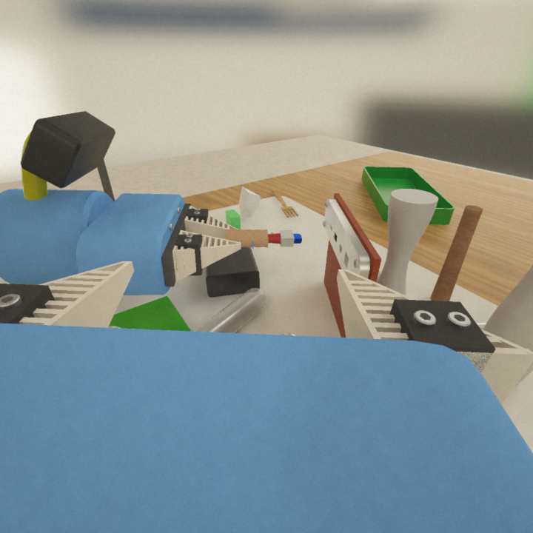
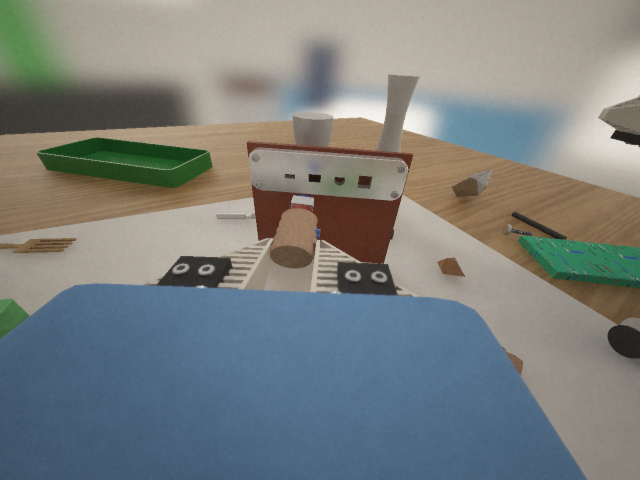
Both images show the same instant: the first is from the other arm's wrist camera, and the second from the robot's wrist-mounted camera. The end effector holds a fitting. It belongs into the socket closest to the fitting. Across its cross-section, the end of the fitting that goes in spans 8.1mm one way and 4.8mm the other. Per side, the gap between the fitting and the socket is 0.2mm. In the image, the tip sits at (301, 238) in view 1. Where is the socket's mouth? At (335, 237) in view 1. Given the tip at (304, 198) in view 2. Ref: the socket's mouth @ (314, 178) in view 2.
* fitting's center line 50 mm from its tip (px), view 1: (241, 238)
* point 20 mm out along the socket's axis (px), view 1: (311, 237)
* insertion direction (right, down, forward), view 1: [1.00, -0.02, 0.02]
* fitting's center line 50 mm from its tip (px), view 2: (294, 241)
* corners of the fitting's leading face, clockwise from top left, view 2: (299, 194), (309, 196), (309, 201), (298, 200)
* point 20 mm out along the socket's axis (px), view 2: (311, 189)
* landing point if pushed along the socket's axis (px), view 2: (309, 181)
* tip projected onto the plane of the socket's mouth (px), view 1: (334, 238)
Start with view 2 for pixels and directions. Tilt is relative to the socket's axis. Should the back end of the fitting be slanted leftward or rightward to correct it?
It should be slanted leftward.
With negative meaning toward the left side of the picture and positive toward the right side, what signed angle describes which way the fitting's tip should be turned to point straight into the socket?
+2°
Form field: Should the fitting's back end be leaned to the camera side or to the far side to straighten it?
The back end should be leaned 3° to the far side.
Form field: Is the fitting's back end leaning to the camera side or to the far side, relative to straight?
The back end leans 3° to the camera side.
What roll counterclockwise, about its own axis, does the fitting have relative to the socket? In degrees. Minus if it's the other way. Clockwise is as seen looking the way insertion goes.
-4
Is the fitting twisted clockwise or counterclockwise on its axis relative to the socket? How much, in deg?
clockwise, 4°
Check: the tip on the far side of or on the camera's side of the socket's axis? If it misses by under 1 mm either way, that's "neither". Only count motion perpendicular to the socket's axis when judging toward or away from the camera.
far side
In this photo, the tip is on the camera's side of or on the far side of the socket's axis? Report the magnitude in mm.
far side, 3.6 mm
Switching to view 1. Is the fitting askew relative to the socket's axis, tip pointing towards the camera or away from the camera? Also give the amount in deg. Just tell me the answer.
away, 3°
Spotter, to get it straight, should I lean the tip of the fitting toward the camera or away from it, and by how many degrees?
Toward the camera, 3°
